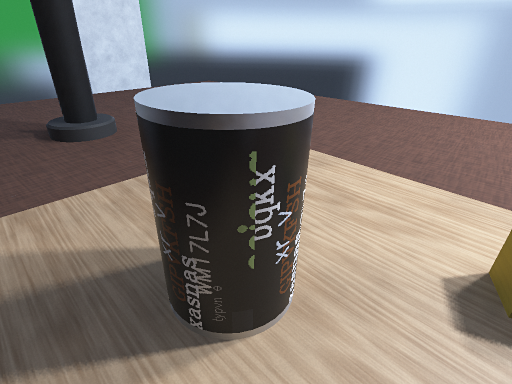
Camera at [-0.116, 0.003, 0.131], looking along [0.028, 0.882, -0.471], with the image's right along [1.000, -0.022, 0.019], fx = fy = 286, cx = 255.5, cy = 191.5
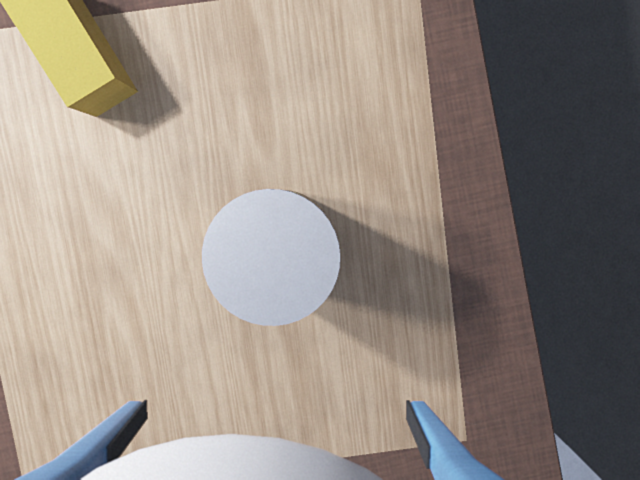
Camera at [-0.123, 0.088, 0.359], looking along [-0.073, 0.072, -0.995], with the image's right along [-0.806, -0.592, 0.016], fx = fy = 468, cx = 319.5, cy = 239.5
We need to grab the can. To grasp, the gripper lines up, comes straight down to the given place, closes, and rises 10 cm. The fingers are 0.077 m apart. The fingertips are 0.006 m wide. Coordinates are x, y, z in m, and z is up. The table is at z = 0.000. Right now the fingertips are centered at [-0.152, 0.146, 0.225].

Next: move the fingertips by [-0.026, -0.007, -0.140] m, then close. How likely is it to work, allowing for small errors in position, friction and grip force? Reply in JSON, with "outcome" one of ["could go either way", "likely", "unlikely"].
{"outcome": "unlikely"}

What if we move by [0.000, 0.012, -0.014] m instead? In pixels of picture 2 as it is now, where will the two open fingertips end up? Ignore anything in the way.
[141, 418] and [375, 418]
